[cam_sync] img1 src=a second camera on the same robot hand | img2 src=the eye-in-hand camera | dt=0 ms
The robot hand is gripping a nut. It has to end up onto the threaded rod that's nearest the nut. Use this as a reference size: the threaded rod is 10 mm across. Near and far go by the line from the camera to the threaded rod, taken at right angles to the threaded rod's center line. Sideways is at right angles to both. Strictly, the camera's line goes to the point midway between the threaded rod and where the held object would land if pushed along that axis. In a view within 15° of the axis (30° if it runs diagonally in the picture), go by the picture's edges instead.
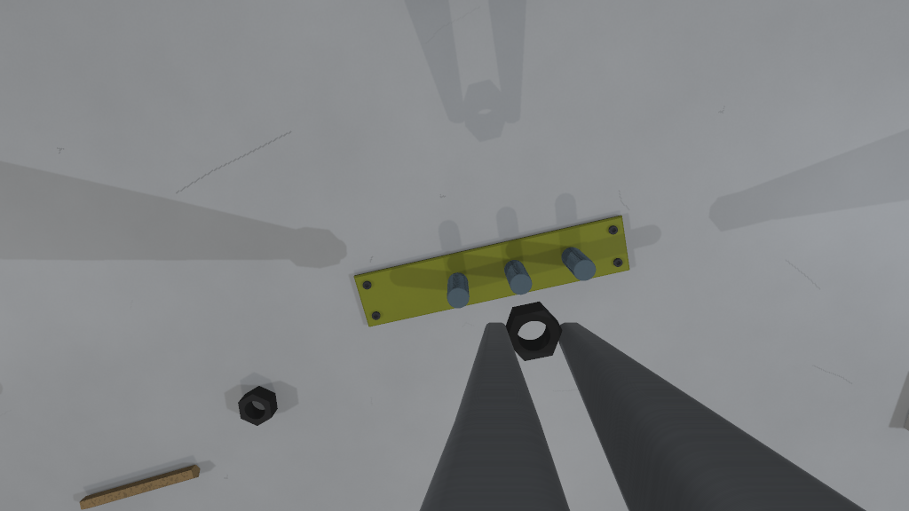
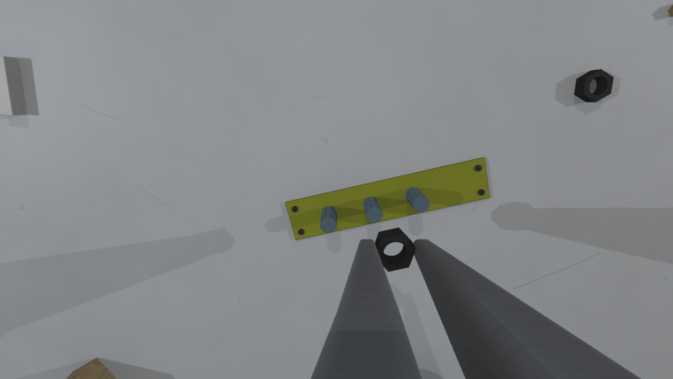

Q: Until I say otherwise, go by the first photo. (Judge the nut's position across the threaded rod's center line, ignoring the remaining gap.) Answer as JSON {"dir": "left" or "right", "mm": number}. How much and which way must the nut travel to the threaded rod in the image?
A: {"dir": "right", "mm": 3.0}
